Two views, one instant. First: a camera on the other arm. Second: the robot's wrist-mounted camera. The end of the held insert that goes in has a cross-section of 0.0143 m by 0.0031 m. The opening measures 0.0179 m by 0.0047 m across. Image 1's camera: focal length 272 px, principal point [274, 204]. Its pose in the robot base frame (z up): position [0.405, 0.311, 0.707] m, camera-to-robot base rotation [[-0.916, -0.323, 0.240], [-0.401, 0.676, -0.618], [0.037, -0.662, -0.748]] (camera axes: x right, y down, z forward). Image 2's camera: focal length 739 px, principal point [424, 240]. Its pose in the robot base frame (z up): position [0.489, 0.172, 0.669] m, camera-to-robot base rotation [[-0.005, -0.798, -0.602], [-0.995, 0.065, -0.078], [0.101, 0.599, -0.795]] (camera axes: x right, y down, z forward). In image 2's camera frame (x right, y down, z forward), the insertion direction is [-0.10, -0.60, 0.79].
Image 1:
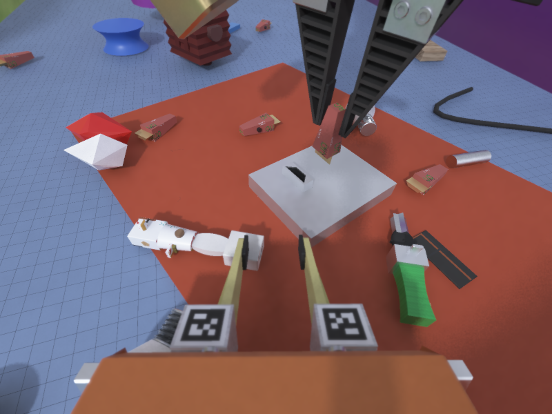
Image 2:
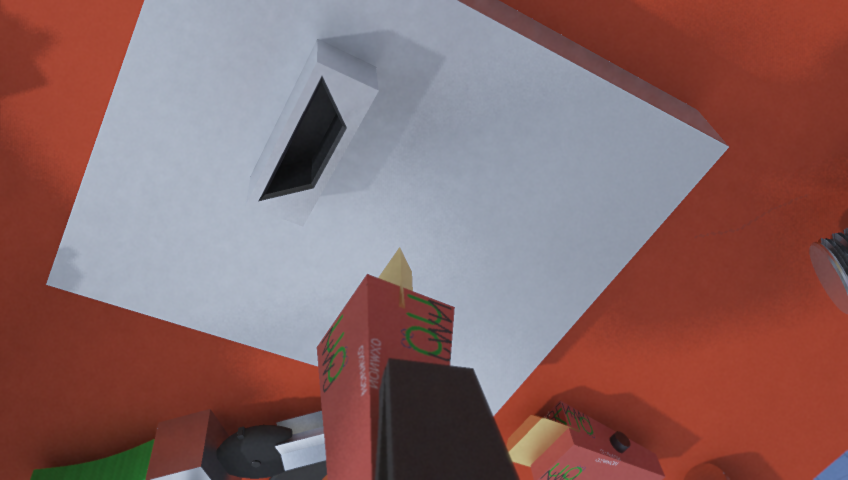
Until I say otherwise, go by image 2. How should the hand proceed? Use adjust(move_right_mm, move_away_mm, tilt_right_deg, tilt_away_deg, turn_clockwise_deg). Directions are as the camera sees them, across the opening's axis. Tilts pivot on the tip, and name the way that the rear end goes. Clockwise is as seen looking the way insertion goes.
adjust(-8.9, -13.3, 3, -3, 0)
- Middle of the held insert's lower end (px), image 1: [323, 157]
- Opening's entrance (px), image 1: [297, 172]
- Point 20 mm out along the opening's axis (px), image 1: [300, 148]
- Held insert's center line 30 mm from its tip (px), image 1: [334, 117]
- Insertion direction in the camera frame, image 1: [-0.04, 0.66, 0.75]
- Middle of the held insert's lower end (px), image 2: [384, 287]
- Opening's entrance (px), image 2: [309, 150]
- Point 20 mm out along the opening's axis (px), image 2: [305, 245]
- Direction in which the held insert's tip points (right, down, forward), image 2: [-0.04, -0.64, 0.77]
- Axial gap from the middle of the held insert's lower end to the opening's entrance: 12 mm
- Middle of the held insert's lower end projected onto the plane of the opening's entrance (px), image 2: [379, 232]
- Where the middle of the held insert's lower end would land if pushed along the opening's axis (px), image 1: [320, 171]
